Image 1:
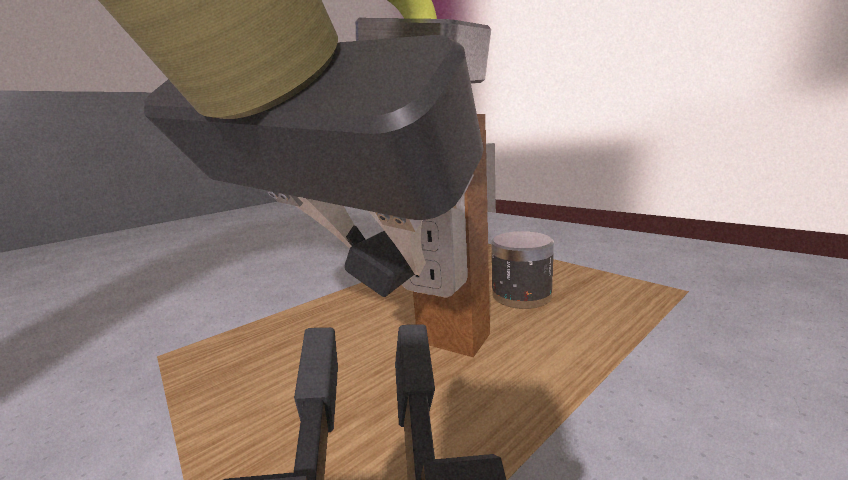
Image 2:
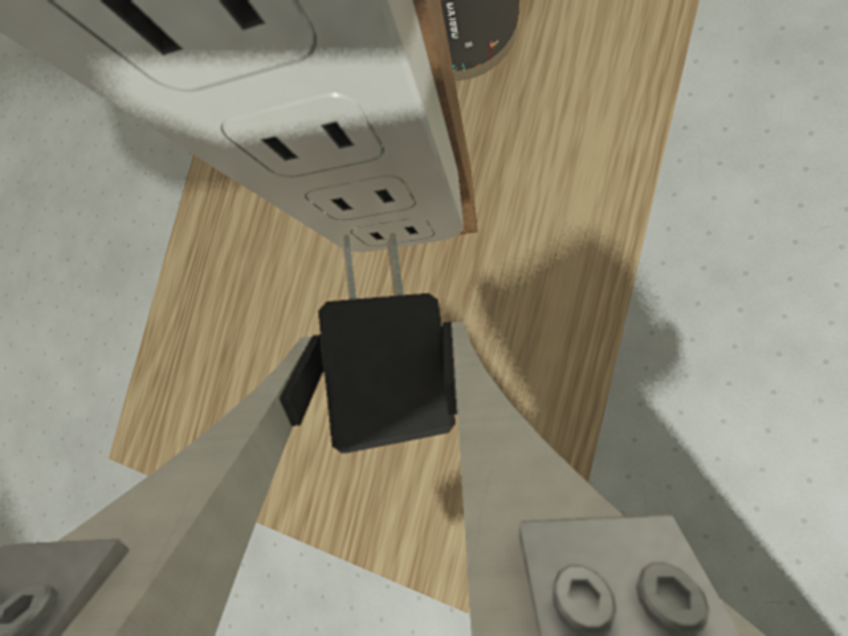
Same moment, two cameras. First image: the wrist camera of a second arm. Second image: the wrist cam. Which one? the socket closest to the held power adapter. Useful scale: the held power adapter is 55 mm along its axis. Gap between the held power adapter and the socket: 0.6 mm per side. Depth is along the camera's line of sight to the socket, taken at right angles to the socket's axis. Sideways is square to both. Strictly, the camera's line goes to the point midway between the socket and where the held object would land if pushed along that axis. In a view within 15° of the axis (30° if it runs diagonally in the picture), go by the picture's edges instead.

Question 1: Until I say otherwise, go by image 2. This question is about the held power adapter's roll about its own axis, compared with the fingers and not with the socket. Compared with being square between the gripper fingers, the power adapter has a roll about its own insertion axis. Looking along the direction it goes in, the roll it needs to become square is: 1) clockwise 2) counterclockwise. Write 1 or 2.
2
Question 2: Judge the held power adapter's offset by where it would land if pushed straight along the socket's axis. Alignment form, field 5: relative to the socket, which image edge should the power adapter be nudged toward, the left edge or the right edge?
Left edge
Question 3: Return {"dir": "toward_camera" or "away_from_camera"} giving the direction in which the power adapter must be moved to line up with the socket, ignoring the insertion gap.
{"dir": "toward_camera"}
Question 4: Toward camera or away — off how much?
3 mm away from the camera.
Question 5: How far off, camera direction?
3 mm too far from the camera.
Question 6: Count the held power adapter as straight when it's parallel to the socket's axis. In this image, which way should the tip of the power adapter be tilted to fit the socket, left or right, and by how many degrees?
Right, 3 degrees
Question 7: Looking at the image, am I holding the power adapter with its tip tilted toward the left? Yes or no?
Yes
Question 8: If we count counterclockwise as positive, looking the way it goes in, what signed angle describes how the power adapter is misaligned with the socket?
-28°
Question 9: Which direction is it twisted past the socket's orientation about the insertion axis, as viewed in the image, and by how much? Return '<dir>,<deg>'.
clockwise,28
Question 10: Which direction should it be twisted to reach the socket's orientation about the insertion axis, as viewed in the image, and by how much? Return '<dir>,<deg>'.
counterclockwise,28
